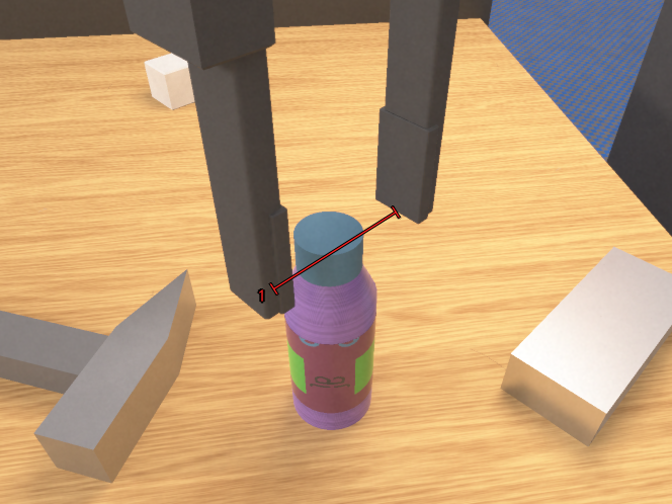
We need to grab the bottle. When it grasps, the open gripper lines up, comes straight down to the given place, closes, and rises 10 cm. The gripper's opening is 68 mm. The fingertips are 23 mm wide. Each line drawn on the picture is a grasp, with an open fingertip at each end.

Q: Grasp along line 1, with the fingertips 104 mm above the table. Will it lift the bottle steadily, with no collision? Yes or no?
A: Yes
